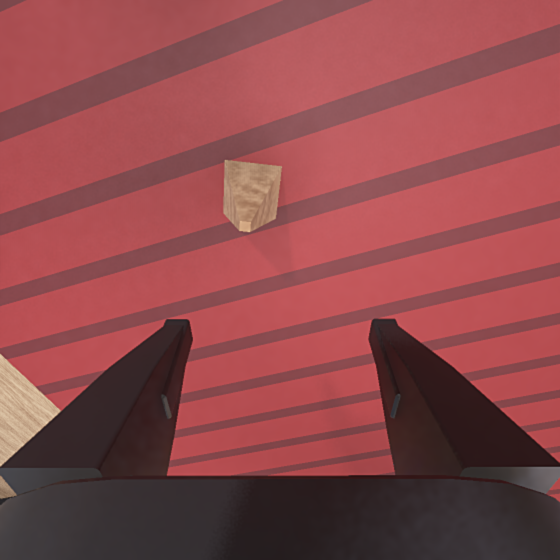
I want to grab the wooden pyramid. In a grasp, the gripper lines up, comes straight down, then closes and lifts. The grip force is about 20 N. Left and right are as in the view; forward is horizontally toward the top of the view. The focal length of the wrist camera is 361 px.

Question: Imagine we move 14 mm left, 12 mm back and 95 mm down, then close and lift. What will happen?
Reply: It's held firmly, and lifts cleanly.

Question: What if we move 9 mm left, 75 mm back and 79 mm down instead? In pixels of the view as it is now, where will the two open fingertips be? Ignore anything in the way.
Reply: (222, 333) and (308, 333)

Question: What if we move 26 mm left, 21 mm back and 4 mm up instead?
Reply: (111, 392) and (274, 392)

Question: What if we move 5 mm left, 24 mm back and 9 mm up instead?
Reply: (179, 410) and (346, 409)

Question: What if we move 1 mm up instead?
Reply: (190, 333) and (370, 332)

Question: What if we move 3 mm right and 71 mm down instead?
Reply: (232, 219) and (343, 219)

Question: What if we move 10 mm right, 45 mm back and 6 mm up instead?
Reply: (236, 441) and (383, 441)

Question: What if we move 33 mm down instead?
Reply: (210, 266) and (350, 266)

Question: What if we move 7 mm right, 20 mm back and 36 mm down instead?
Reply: (236, 304) and (361, 304)
